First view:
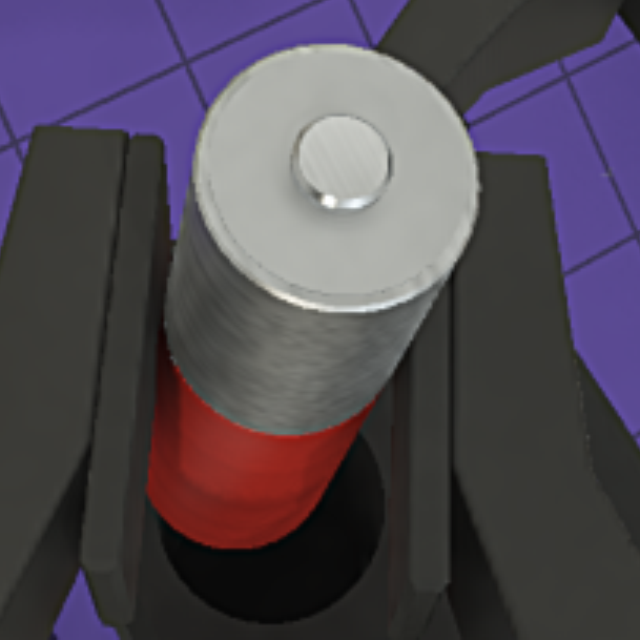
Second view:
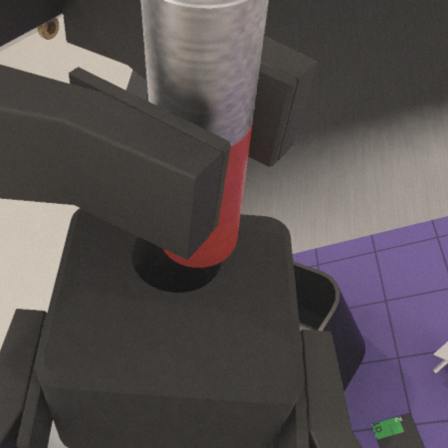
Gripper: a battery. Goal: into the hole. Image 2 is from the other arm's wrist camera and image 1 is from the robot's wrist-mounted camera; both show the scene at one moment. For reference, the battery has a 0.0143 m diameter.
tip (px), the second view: x=198, y=235
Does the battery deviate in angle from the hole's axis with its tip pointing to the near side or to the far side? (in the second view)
far side
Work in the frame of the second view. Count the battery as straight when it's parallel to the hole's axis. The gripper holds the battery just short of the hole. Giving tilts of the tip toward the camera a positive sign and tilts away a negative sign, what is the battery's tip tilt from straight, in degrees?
-5°
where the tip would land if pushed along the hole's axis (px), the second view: x=196, y=251
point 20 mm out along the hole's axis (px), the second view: x=182, y=177
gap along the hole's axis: 4.7 mm
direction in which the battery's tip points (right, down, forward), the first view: [-0.14, 0.55, 0.83]
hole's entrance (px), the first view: x=270, y=501
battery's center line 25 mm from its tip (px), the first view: x=276, y=336
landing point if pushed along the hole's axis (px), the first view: x=234, y=466
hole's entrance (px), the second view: x=176, y=254
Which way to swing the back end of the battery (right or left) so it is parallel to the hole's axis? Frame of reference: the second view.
right
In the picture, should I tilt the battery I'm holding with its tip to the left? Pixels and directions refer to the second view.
Yes
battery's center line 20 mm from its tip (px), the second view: x=200, y=160
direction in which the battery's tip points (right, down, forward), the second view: [0.00, 0.57, 0.82]
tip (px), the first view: x=234, y=448
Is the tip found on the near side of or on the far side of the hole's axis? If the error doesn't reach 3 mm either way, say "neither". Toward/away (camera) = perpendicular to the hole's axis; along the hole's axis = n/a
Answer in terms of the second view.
neither
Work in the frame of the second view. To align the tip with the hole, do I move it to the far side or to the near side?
near side
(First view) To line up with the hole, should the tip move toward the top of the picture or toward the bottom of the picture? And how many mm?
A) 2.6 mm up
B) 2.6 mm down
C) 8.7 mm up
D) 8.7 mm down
B
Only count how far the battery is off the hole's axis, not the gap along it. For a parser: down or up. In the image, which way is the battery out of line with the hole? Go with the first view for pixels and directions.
up
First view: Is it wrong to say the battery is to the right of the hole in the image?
Yes
